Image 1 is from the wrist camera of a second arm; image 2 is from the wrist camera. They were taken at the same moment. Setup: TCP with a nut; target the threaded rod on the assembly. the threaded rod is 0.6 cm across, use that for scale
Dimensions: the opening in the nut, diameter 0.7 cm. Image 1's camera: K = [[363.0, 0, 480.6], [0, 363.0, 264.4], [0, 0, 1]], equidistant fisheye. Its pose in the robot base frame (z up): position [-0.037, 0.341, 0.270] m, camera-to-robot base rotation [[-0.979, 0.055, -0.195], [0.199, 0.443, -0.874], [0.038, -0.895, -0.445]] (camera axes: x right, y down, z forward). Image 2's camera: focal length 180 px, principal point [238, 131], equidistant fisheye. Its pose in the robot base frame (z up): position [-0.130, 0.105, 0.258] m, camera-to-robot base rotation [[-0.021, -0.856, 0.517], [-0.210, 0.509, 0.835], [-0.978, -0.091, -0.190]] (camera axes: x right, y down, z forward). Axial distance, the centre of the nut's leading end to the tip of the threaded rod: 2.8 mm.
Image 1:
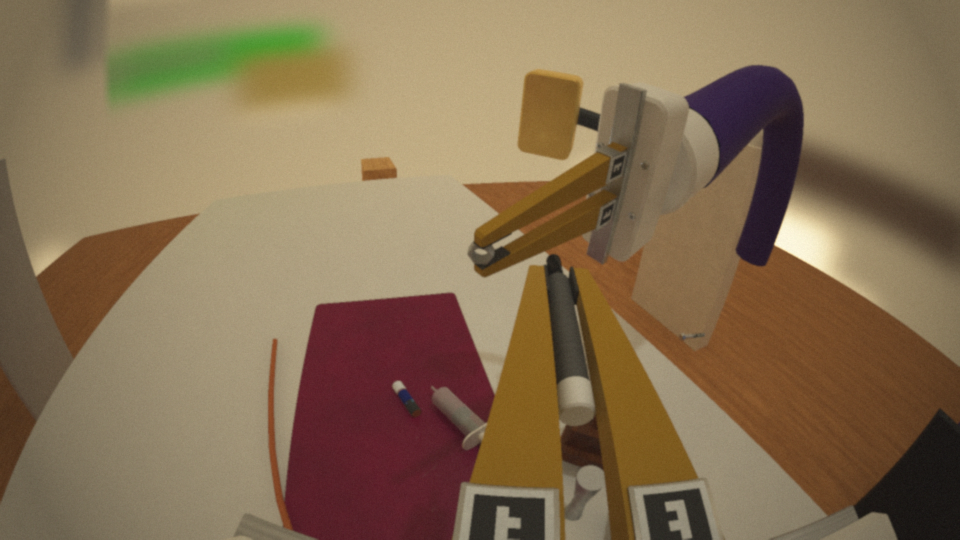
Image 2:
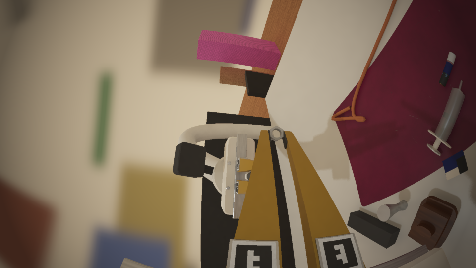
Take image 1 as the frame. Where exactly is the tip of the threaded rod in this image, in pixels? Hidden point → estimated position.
[553, 260]
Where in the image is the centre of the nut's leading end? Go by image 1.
[480, 255]
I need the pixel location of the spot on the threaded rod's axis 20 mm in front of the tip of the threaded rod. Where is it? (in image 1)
[549, 239]
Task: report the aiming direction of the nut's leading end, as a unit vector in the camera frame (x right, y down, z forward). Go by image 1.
[-0.12, 0.65, -0.75]
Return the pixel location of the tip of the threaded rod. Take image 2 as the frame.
[271, 175]
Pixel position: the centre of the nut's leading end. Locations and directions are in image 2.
[275, 134]
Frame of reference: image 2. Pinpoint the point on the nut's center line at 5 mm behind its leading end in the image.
[276, 133]
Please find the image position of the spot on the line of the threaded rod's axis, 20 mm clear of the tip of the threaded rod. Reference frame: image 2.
[282, 174]
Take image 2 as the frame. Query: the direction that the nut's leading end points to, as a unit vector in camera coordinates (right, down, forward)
[0.05, 0.23, 0.97]
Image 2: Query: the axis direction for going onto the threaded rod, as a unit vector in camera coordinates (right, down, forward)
[-0.16, 0.25, 0.95]
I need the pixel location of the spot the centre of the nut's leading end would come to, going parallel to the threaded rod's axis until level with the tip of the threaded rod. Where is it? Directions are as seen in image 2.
[274, 135]
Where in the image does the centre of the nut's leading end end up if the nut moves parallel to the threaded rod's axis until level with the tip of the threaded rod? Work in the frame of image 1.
[479, 258]
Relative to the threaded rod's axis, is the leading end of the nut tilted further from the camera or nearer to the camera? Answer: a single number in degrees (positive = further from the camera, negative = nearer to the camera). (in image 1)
12
